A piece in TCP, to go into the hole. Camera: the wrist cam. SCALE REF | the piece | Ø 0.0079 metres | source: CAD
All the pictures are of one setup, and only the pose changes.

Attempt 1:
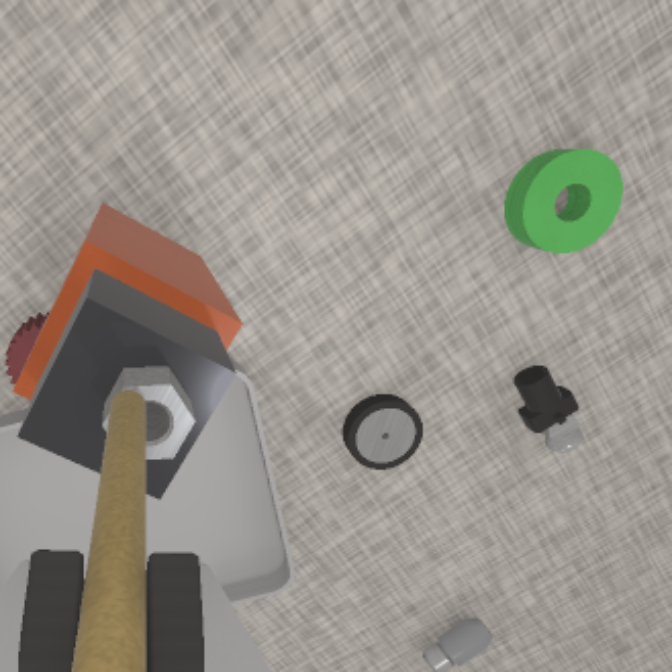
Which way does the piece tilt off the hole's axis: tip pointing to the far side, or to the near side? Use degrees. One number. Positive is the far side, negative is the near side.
+2

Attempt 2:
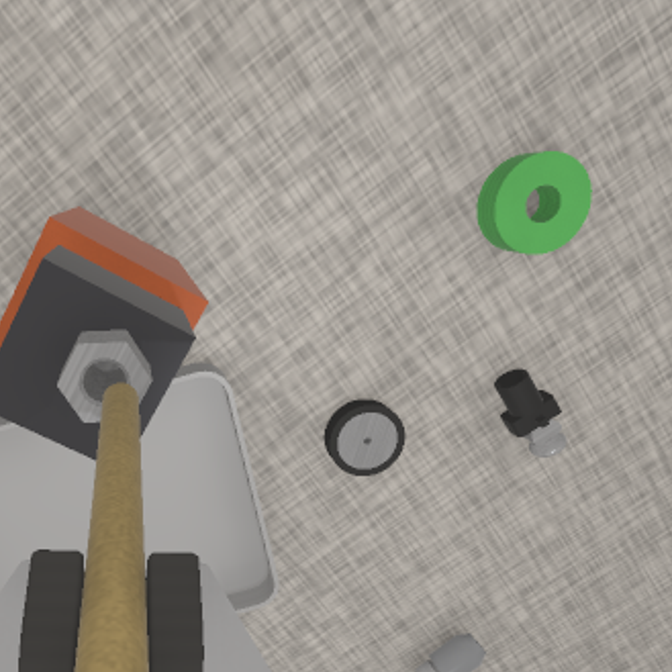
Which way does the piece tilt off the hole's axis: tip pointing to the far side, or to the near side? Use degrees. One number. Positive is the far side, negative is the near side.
-4
